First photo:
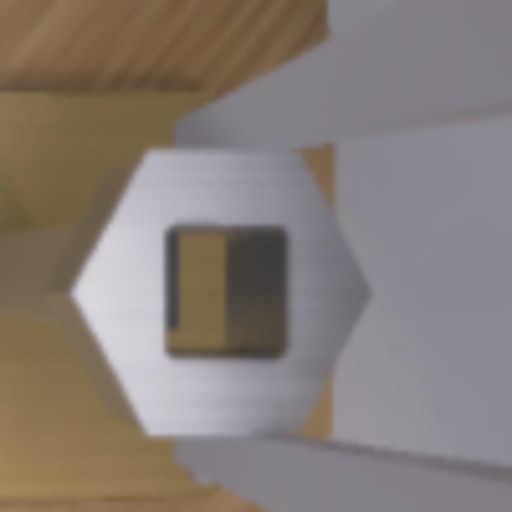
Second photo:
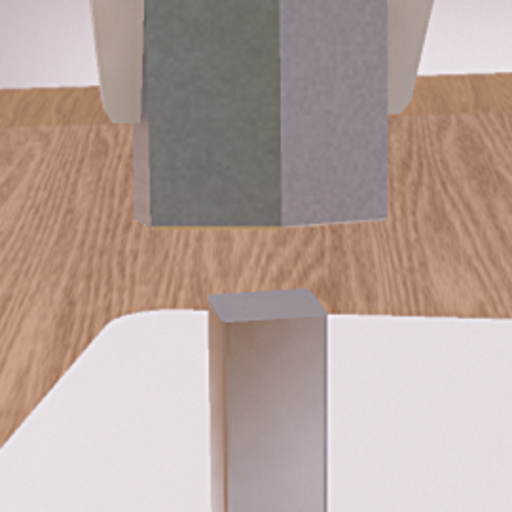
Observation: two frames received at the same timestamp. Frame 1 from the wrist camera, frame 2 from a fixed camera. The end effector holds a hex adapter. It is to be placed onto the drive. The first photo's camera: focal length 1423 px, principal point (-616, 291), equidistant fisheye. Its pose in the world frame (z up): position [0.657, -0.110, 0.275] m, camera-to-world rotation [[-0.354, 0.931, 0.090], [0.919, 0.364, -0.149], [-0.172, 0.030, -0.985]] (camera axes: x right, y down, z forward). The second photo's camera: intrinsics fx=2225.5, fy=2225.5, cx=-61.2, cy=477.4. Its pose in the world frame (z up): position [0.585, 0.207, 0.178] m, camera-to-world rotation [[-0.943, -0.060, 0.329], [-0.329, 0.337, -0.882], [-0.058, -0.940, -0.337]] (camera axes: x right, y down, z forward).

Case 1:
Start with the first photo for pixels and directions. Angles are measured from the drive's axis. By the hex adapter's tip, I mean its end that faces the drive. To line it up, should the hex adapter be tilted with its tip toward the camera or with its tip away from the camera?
Tilt it 10.0° with its tip toward the camera.
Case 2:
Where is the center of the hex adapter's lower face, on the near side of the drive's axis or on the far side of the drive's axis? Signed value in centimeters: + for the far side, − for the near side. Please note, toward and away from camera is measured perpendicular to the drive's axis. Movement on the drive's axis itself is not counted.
0.13
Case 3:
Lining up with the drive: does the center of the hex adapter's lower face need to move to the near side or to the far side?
Near side
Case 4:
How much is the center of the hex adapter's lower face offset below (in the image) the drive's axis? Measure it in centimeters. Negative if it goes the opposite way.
0.11
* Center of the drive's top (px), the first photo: (133, 278)
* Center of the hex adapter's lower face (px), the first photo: (173, 291)
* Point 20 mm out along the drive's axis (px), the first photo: (194, 282)
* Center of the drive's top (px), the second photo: (266, 304)
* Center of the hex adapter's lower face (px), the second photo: (257, 221)
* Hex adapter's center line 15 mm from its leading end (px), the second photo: (255, 92)
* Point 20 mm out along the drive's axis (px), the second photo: (265, 140)
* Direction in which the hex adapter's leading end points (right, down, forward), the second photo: [0.04, 0.98, 0.17]
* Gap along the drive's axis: 1.07 cm
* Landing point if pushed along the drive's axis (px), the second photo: (258, 308)
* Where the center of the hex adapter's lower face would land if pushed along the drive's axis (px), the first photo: (142, 288)
